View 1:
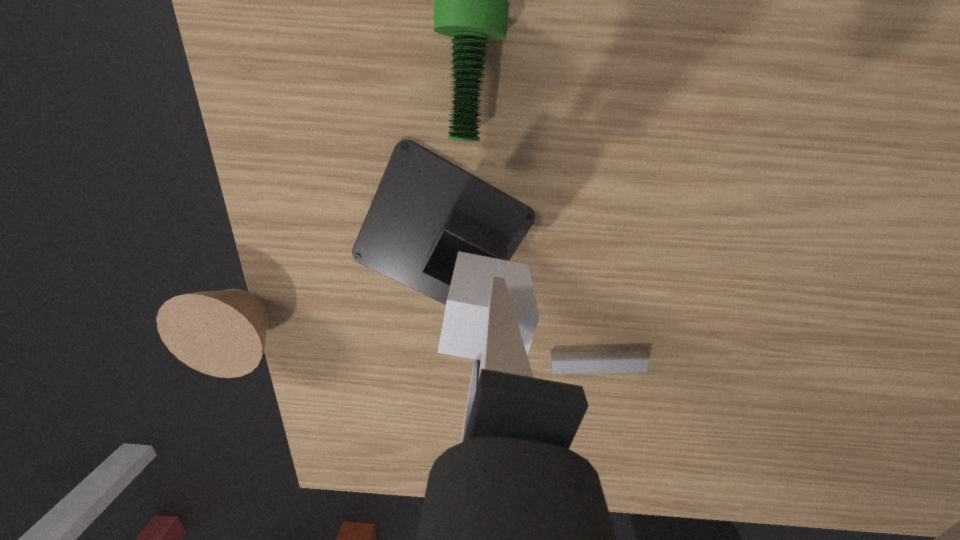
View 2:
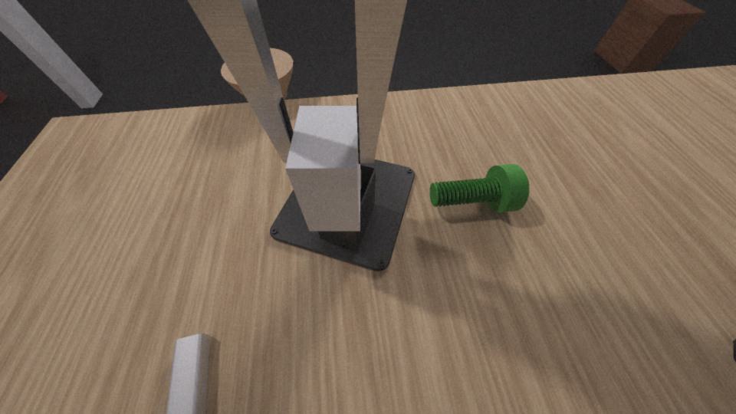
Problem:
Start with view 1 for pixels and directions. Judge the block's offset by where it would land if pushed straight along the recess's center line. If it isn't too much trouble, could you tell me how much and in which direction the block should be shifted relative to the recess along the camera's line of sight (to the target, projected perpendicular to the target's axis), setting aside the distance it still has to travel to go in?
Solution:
4.9 mm toward the camera
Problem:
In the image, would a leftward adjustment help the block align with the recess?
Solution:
Yes
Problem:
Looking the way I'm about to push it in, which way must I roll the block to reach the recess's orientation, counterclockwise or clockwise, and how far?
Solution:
Clockwise, 17.8°.
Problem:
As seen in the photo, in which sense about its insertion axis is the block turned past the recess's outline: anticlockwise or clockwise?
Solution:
anticlockwise
